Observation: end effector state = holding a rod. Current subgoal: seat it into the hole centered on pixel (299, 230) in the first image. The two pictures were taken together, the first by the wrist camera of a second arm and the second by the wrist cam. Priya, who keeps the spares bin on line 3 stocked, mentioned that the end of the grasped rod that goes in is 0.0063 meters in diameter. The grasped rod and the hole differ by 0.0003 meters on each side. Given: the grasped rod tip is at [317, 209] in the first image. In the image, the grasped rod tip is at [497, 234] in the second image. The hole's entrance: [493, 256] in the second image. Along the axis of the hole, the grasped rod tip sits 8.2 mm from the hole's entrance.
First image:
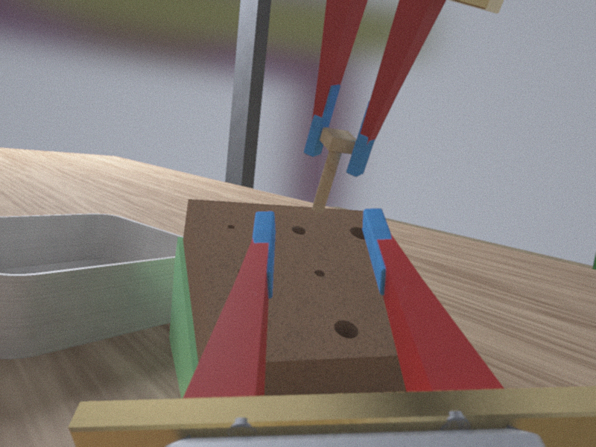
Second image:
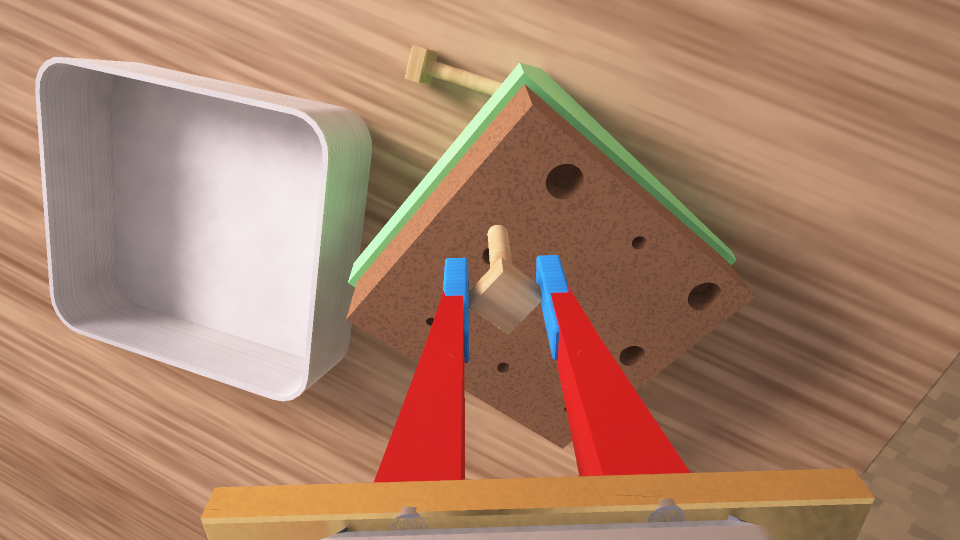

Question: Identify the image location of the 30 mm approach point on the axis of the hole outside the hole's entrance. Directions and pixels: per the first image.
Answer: [313, 176]

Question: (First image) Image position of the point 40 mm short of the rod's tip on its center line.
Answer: [340, 135]

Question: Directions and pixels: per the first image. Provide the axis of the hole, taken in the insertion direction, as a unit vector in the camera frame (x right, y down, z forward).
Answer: [-0.23, 0.84, 0.50]

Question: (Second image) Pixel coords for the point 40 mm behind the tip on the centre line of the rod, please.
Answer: [505, 301]

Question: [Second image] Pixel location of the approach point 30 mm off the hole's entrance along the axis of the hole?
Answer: [498, 308]

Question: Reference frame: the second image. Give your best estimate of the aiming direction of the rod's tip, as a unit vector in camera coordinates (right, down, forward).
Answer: [-0.02, -0.48, 0.88]

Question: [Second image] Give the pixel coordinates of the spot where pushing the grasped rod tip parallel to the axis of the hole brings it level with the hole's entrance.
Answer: [496, 222]

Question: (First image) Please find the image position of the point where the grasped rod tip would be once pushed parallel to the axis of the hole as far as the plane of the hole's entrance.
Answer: [314, 223]

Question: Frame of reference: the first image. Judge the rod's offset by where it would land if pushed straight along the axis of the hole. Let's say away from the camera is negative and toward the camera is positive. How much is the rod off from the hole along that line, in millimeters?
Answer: -11 mm

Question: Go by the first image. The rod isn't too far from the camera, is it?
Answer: Yes, it is.

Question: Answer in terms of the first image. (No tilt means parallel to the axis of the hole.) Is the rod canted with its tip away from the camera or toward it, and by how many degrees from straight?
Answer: Tip toward the camera, 3°

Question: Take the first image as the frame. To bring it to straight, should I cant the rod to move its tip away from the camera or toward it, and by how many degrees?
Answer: Tip away from the camera, 3°

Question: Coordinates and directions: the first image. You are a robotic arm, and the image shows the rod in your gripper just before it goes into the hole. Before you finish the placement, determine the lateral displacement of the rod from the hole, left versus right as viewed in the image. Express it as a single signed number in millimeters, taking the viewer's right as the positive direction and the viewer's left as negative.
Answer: +6 mm

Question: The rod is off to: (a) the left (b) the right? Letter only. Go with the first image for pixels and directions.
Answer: b
